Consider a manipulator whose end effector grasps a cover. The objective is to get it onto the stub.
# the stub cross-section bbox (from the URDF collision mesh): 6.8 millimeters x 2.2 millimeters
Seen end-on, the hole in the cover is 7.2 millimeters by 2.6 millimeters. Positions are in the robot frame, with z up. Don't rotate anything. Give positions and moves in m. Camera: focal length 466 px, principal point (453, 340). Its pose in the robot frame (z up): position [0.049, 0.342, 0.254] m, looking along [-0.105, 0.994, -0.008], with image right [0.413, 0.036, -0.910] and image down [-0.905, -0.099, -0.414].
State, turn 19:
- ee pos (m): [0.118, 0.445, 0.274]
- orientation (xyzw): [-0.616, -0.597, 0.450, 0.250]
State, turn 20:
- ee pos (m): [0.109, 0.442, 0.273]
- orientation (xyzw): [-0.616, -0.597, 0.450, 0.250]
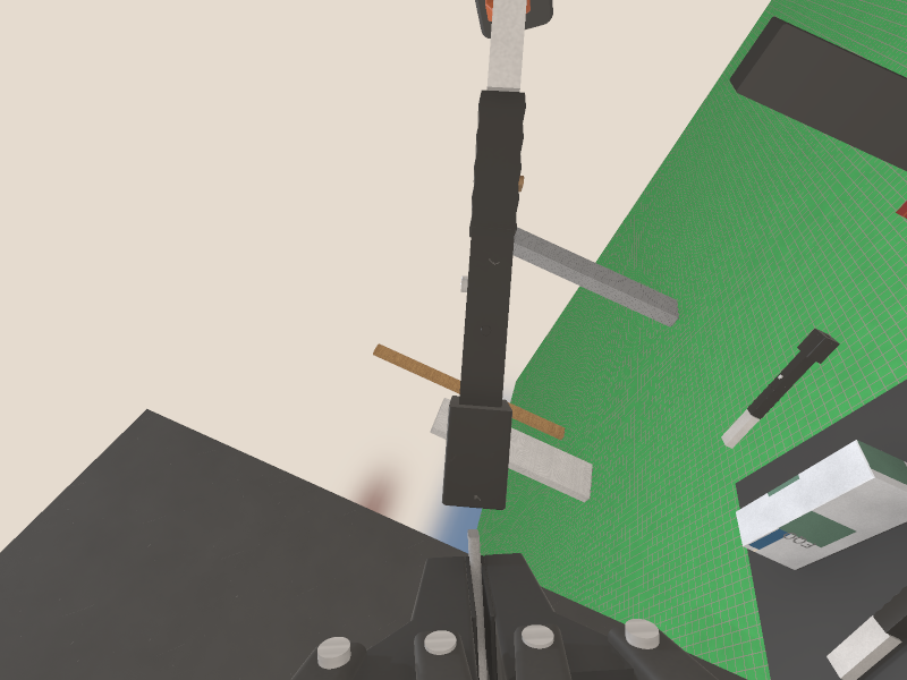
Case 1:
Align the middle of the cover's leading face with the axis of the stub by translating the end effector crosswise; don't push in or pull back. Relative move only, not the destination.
[-0.001, 0.005, 0.000]
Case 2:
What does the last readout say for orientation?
[-0.616, -0.597, 0.450, 0.250]
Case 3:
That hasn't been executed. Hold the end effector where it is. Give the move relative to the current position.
[0.000, 0.000, 0.000]
